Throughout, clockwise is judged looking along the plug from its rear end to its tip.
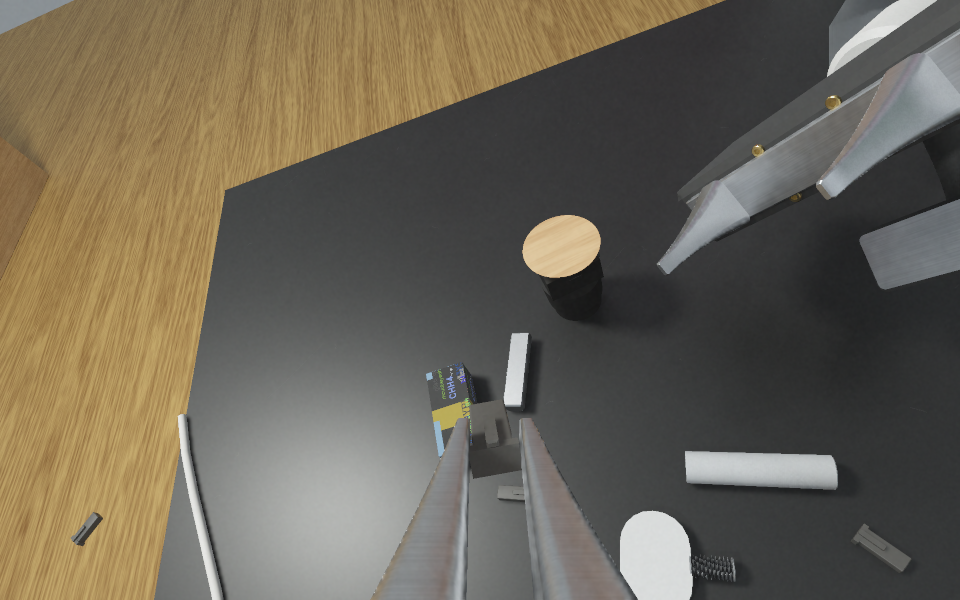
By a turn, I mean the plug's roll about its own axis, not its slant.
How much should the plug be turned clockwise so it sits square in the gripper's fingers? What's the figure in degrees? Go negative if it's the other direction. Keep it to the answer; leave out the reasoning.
9

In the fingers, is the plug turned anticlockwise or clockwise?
anticlockwise
